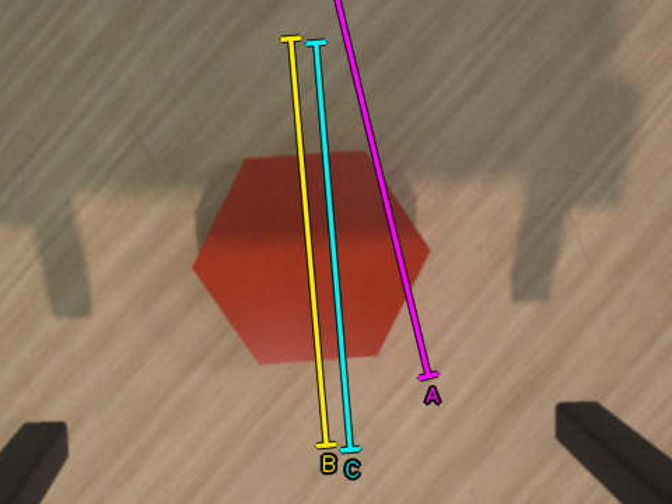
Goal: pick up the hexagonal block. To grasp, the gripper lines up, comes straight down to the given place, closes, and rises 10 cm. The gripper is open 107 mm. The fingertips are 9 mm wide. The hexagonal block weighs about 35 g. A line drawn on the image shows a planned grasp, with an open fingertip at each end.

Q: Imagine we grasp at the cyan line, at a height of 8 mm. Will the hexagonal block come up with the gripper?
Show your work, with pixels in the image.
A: Open fingertips: (316, 42) and (350, 449)
Way in: clear.
The fingers overlap it by 10 mm from their tips.
Width at the pads: 50 mm
Once gripped, the pads press on it head-on.
Weight: about 35 g
Center of mass: (308, 253), 6 mm horizontally from the middle of where it's gripped
The pads can hold that.
Answer: Yes
